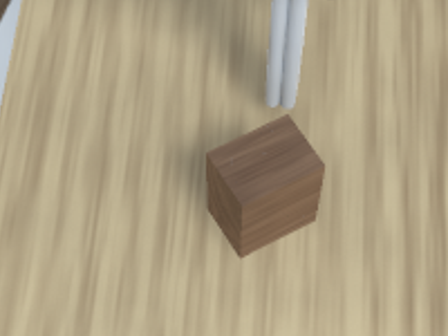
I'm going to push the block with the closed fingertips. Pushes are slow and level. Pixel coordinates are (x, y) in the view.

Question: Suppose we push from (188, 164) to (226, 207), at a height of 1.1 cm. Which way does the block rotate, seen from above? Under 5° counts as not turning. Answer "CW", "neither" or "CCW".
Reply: CCW
